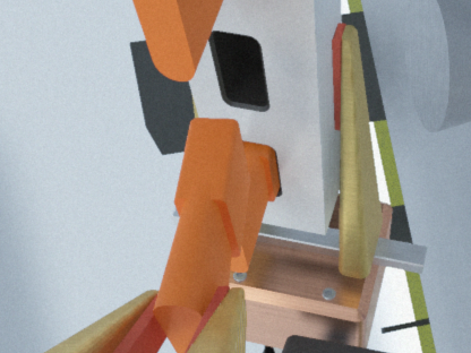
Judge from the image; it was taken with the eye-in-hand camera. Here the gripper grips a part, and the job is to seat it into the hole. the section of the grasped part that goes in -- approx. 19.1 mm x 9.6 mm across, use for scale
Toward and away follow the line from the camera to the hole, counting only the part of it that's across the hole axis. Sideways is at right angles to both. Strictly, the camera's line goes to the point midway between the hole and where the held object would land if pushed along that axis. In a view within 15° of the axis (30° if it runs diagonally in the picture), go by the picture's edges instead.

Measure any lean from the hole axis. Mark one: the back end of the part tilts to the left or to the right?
right
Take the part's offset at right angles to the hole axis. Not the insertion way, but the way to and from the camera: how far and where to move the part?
4.0 mm farther from the camera
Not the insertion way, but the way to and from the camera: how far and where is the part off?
4.0 mm too close to the camera
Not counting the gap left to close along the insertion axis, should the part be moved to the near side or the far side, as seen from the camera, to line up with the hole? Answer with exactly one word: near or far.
far
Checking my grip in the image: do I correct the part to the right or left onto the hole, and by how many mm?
Left, 3.2 mm
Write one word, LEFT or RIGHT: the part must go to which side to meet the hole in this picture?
LEFT
